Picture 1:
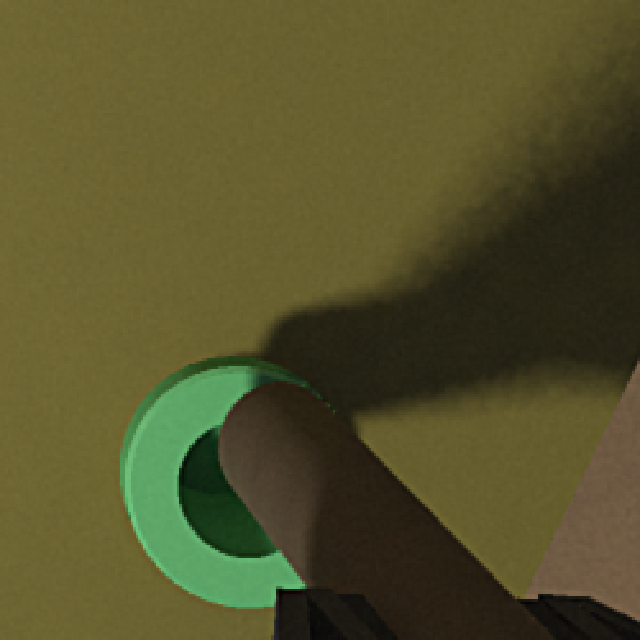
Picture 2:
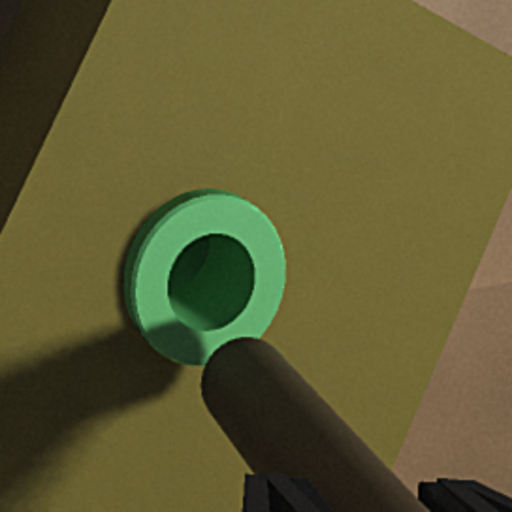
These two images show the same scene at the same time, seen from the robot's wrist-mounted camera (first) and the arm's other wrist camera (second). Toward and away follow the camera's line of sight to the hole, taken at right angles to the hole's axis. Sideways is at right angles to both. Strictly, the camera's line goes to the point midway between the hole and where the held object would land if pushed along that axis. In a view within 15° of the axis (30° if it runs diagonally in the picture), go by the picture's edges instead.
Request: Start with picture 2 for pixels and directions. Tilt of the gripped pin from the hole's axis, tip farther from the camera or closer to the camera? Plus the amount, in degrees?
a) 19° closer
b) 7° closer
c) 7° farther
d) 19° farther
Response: c
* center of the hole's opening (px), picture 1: (245, 489)
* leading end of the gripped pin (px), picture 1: (278, 444)
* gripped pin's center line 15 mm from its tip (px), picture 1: (387, 572)
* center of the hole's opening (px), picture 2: (211, 282)
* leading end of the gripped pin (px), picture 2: (245, 383)
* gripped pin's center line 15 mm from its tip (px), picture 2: (324, 479)
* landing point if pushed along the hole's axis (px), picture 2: (208, 345)
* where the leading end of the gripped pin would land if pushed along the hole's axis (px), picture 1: (247, 399)
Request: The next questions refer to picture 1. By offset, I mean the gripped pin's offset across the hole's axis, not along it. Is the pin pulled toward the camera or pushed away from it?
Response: pulled
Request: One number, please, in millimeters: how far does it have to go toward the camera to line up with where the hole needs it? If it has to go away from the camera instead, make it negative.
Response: -6.5 mm
